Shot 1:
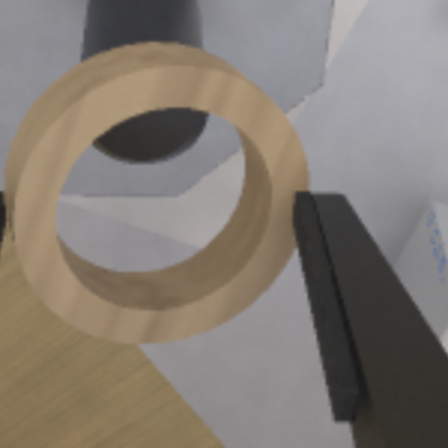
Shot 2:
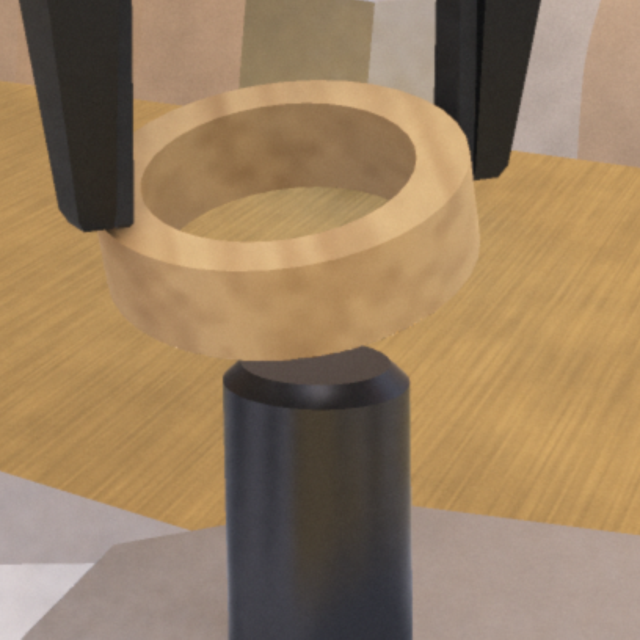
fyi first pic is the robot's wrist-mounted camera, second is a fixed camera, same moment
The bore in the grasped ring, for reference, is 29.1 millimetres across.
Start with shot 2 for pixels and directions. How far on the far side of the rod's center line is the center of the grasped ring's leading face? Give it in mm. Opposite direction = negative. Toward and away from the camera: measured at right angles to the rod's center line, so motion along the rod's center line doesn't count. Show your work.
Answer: Shot 2: leading end at (290, 255), rod at (315, 361)
Shot 1: leading end at (146, 180), rod at (142, 116)
Let g be the gap along the axis, d the offset away from shot 2's camera, and s the offset to the right in shot 2
s ≈ -2.4 mm
In shot 2 it looks 11.3 mm out along the axis: 0.95 g + 0.31 d = 11.3
In shot 1 it looks 8.9 mm out along the axis: 0.52 g + 0.75 d - 0.41 s = 8.9
Solving: g = 10.9 mm, d = 3.0 mm
Answer: 3.0
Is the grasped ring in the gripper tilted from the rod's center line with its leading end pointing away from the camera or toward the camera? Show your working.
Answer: If it were straight, the grasped ring would be seen about 75° from end-on
It's seen about 58° from end-on
Its back end leans 75 - 58 = 17° toward the camera, so its leading end points away from the camera
Answer: away
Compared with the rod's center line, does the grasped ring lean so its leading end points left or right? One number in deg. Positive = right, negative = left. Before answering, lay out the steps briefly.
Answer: Leading end at (290, 255)
10 mm back along its center line: (277, 176)
If it were straight, that would be at (288, 165)
The difference has a component of 11.3 px left
At about 9.53 px/mm, that's 11.3 / 9.53 = 1.2 mm
Its back end leans asin(1.2 / 10) = 7° that way, so its leading end points right
Answer: 7
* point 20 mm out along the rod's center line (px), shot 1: (141, 197)
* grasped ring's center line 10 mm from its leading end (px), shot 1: (164, 210)
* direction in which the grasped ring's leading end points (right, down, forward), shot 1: [-0.24, -0.42, 0.88]
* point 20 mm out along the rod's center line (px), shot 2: (312, 179)
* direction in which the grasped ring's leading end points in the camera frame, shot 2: [0.22, 0.89, 0.40]
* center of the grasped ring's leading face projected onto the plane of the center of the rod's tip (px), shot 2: (292, 352)
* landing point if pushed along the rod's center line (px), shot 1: (146, 138)
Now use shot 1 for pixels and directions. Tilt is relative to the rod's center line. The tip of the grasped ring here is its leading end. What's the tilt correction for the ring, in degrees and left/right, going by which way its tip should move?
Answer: 14° right
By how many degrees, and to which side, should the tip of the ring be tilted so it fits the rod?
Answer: 14° to the right
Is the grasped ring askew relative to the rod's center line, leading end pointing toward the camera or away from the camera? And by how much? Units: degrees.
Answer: 12 degrees away
